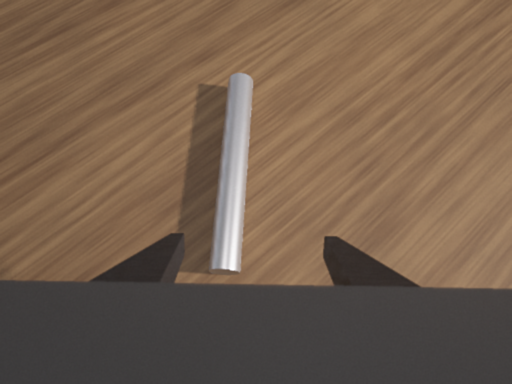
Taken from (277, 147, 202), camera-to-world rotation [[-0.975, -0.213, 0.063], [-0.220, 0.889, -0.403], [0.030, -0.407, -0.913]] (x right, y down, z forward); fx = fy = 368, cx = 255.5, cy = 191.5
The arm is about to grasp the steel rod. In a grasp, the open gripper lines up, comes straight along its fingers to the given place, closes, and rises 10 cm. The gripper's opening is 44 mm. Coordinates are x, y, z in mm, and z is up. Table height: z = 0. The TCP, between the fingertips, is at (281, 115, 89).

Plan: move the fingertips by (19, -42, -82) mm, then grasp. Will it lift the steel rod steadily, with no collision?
Yes.

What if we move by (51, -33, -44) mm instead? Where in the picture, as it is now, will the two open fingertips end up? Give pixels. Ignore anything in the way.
(115, 179) and (209, 181)

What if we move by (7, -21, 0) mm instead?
(184, 179) and (313, 182)

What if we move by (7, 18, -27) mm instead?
(162, 307) and (283, 309)
